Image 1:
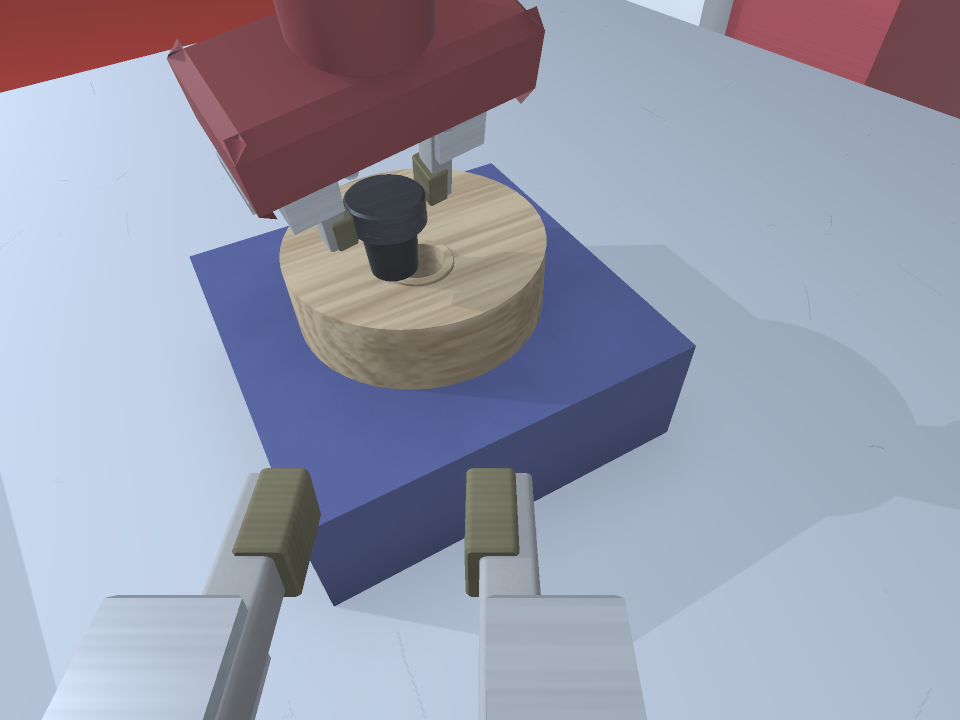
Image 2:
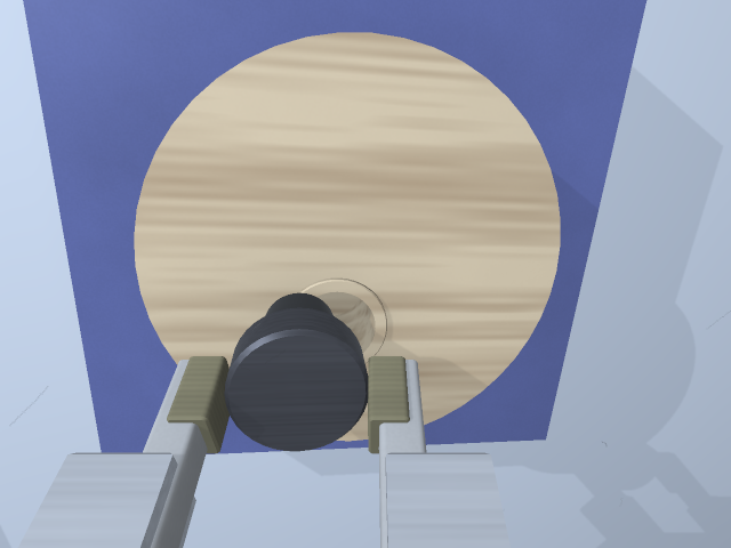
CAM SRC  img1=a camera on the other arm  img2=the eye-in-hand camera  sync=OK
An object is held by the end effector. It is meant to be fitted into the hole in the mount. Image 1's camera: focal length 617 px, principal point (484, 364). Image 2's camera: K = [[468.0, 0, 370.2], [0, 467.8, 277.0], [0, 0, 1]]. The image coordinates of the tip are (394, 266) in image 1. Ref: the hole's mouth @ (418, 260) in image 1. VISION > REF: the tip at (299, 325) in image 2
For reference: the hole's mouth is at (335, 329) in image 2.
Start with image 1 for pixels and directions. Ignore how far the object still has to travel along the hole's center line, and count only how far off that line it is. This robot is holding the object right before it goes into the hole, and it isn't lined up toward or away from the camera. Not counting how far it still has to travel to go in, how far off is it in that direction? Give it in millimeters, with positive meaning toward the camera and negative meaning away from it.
+2 mm
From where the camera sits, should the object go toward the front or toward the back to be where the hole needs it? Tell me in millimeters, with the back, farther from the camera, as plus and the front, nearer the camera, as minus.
+2 mm
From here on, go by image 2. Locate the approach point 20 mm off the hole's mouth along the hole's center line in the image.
(340, 364)
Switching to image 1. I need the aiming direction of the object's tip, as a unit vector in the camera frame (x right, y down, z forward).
[0.01, 0.68, 0.74]
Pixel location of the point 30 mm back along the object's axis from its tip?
(385, 205)
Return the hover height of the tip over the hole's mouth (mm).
0 mm
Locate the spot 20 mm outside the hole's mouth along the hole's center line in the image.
(413, 221)
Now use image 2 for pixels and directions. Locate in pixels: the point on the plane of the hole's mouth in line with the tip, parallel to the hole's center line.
(299, 325)
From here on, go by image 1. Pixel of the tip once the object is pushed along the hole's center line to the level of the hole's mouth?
(394, 266)
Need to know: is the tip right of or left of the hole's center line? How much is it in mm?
left, 10 mm
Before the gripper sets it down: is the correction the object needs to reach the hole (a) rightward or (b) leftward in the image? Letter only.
a
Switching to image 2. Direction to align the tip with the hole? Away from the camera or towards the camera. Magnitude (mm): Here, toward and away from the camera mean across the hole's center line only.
away, 2 mm
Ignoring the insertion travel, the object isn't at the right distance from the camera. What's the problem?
It's too close to the camera.
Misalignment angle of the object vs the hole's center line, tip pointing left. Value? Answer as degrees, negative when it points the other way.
0.3
